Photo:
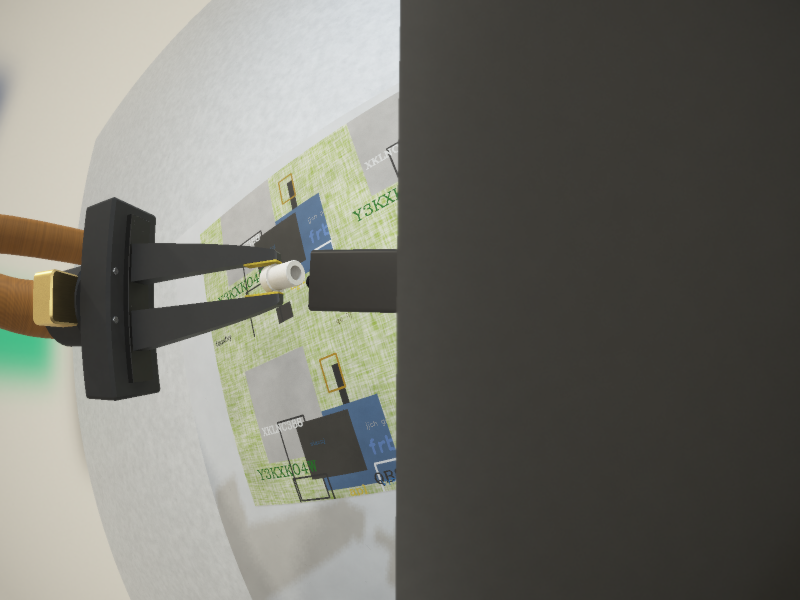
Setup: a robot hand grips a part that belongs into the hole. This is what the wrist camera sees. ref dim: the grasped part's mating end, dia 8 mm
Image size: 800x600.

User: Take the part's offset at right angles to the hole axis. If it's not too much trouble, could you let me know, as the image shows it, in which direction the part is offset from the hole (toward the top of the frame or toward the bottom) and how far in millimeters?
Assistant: Toward the bottom of the frame, 7.0 mm
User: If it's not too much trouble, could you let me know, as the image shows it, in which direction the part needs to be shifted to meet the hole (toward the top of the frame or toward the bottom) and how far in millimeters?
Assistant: Toward the top of the frame, 7.0 mm
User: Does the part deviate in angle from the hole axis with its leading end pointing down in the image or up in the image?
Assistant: Up
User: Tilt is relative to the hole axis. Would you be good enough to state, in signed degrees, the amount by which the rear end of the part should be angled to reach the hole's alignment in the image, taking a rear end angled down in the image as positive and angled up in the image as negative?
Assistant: -9.0°
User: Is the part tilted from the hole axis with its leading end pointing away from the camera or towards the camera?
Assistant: Away
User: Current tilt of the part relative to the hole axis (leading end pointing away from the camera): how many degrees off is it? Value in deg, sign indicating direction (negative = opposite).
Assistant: +4.9
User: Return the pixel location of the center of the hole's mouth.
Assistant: [295, 272]
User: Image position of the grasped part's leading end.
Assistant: [310, 281]
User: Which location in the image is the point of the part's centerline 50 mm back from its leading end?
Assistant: [380, 282]
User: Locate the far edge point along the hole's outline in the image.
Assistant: [301, 271]
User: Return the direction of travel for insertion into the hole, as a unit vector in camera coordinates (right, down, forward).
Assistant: [-0.84, 0.15, 0.52]
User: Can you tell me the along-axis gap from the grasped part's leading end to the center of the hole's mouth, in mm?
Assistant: 10.2 mm
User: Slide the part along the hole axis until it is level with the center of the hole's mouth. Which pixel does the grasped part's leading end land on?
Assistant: [299, 284]
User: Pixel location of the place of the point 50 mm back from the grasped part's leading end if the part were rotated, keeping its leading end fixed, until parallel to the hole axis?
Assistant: [382, 264]
